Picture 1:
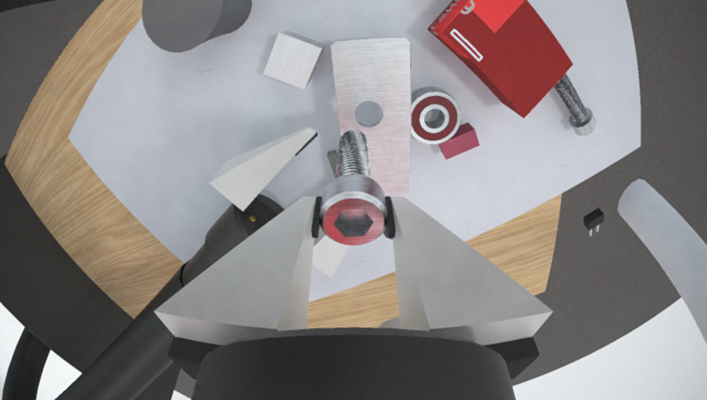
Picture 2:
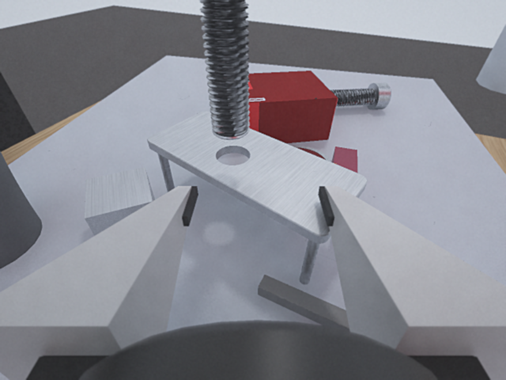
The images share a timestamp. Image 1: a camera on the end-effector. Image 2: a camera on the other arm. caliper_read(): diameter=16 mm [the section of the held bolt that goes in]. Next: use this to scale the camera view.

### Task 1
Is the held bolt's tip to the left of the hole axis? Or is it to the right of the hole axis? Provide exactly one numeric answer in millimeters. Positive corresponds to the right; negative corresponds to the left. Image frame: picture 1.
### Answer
-10
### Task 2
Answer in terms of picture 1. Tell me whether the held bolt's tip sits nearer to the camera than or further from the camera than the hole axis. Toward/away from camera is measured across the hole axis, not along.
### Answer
further
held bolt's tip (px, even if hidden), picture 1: [353, 141]
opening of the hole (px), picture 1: [368, 114]
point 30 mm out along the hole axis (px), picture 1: [371, 132]
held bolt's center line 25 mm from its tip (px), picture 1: [353, 161]
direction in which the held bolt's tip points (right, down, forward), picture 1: [0.00, -0.57, 0.82]
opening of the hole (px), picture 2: [233, 155]
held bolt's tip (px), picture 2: [230, 130]
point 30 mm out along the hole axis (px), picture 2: [230, 97]
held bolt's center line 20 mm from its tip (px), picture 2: [228, 83]
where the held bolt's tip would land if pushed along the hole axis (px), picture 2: [232, 171]
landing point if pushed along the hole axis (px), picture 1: [353, 128]
